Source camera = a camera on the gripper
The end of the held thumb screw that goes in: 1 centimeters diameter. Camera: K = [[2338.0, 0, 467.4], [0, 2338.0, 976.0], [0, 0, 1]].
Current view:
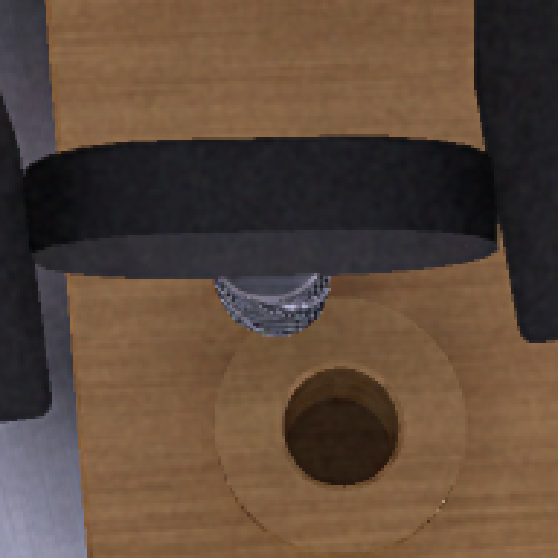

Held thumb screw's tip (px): (273, 279)
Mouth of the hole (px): (341, 426)
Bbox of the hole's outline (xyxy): [283, 367, 399, 485]
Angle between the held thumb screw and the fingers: 24 degrees
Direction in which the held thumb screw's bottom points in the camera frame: [-0.06, -0.16, 0.98]
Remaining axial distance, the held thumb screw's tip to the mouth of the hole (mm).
Hard to tell when looking along the axis: probably 0 to 9 mm. A look from the side would settle it.
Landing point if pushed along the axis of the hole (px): (274, 285)
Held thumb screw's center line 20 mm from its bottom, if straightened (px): (270, 226)
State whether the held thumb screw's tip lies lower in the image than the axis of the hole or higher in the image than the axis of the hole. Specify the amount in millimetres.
12 mm higher
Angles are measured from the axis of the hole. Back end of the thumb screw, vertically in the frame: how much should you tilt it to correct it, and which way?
4°, up
